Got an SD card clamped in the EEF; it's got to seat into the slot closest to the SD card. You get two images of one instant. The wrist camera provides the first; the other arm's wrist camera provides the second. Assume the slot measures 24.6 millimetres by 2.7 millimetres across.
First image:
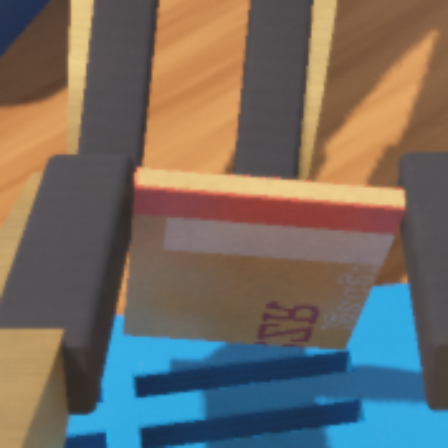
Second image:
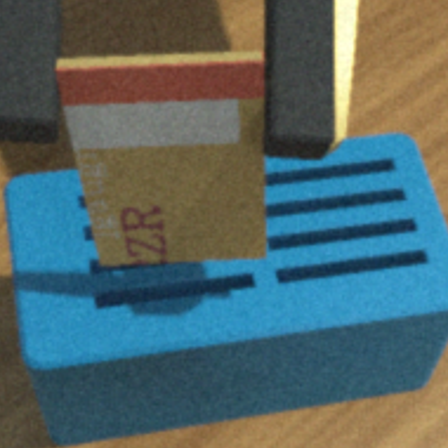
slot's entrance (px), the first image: (245, 372)
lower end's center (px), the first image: (234, 334)
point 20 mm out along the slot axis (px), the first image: (252, 269)
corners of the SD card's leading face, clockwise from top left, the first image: (123, 317), (344, 333), (344, 351), (122, 336)
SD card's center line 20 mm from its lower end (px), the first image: (256, 249)
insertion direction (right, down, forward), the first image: [-0.07, 0.67, 0.74]
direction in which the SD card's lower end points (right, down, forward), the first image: [-0.15, 0.54, 0.83]
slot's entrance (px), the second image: (174, 289)
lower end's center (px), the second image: (183, 257)
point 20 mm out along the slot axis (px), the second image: (172, 204)
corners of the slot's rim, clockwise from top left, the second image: (92, 293), (251, 271), (255, 286), (95, 308)
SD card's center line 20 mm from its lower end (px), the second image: (169, 144)
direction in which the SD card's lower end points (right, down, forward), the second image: [0.02, 0.56, 0.83]
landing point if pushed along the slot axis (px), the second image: (184, 289)
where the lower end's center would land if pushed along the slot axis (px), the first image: (232, 373)
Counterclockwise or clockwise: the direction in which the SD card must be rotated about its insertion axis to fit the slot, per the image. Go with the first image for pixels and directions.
counterclockwise
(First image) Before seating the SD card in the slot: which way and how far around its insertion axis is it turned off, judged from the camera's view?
clockwise 10°
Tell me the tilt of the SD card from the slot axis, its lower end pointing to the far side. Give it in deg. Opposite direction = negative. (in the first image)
9
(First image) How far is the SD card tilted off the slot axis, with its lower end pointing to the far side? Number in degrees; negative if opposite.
9
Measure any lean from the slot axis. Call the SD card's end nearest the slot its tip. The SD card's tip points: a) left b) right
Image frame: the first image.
a
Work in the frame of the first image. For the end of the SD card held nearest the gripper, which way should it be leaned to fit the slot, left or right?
left
